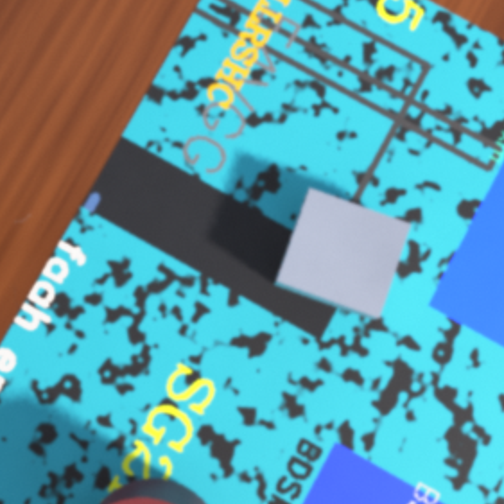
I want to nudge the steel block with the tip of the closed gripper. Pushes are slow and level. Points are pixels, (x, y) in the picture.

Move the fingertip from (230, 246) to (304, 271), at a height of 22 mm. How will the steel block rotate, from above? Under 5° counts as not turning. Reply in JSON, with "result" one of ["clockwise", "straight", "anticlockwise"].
{"result": "anticlockwise"}
